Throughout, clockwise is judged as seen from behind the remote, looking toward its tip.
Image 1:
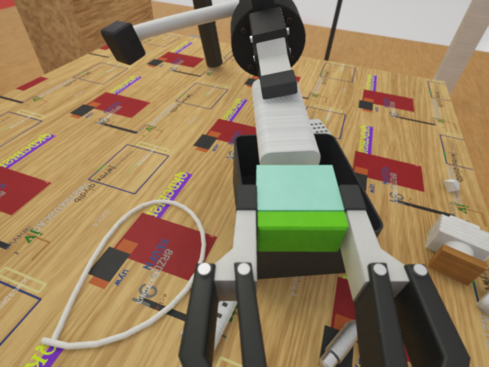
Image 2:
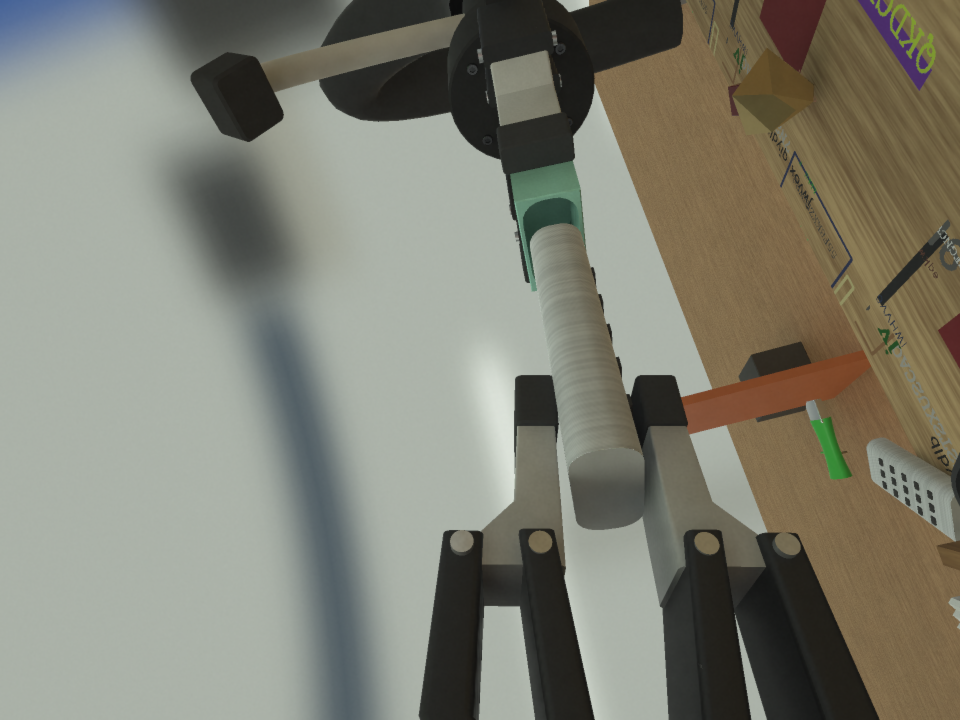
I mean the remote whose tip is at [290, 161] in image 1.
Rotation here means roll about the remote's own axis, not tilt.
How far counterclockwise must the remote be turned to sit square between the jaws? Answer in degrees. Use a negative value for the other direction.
-9.6
